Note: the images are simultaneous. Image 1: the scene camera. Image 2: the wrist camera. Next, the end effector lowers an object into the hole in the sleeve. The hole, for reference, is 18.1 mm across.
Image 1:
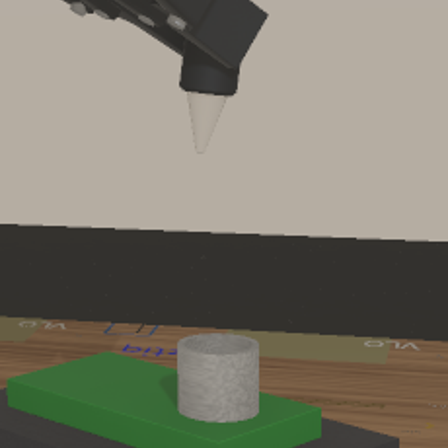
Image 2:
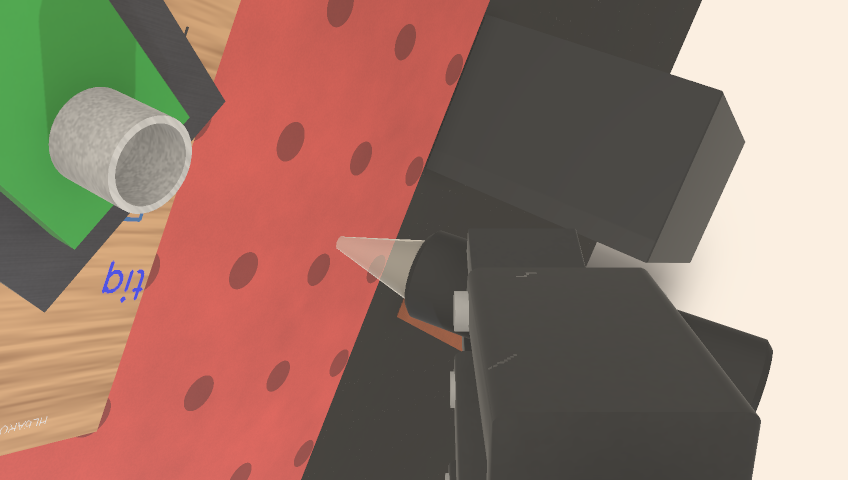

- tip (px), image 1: (199, 152)
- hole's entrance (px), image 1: (218, 343)
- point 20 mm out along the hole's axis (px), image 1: (218, 270)
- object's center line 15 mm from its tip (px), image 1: (207, 95)
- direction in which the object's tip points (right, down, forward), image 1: [-0.11, 0.99, 0.10]
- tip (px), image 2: (339, 242)
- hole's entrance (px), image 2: (151, 165)
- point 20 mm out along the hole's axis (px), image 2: (222, 202)
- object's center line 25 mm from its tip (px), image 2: (473, 290)
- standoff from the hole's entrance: 50.5 mm
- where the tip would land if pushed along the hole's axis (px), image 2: (138, 141)
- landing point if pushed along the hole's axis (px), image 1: (200, 338)
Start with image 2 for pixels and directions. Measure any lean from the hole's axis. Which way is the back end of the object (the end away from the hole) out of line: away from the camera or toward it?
Away from the camera
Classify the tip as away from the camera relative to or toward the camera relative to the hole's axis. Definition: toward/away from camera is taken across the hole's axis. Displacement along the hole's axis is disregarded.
toward
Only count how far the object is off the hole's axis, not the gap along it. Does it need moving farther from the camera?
Yes.
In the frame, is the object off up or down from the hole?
up
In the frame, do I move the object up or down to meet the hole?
down
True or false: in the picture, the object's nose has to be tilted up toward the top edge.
True
